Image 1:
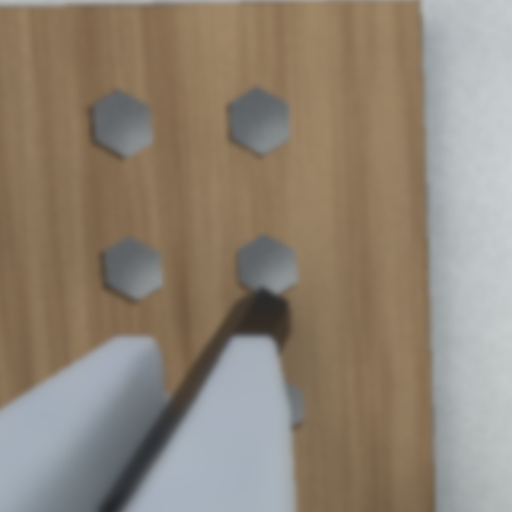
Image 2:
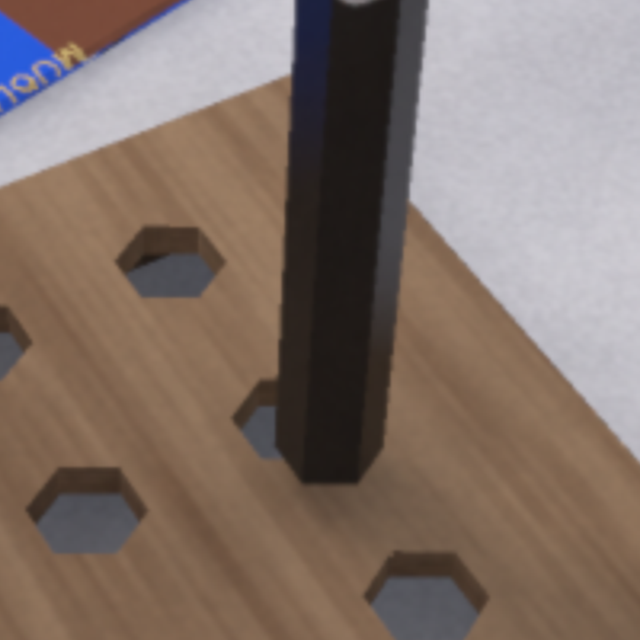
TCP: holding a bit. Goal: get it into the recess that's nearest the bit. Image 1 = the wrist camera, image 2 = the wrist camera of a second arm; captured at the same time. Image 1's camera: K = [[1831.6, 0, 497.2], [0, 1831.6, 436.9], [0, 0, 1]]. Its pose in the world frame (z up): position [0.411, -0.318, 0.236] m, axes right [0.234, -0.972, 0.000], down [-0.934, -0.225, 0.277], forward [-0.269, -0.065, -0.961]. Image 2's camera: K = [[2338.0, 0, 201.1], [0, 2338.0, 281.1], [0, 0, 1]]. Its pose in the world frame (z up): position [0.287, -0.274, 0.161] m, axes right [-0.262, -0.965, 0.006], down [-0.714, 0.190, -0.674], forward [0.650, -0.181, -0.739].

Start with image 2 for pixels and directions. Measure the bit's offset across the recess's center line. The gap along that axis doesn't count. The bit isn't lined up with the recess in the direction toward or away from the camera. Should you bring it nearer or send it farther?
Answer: Farther

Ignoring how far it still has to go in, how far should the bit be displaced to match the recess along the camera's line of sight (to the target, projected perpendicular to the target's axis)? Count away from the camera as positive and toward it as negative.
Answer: +3.9 mm
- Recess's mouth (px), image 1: (266, 268)
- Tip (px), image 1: (263, 315)
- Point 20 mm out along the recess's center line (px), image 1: (239, 309)
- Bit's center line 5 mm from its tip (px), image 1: (257, 326)
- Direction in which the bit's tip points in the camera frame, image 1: [0.00, -0.28, 0.96]
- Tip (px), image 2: (328, 451)
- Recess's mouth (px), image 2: (290, 418)
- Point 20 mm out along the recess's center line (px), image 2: (303, 184)
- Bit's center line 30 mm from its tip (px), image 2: (356, 69)
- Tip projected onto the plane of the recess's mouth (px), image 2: (326, 472)
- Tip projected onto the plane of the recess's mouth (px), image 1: (266, 311)

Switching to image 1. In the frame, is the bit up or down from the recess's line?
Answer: It's down from the line in the frame.

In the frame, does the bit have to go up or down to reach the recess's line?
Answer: It has to go up in the frame.
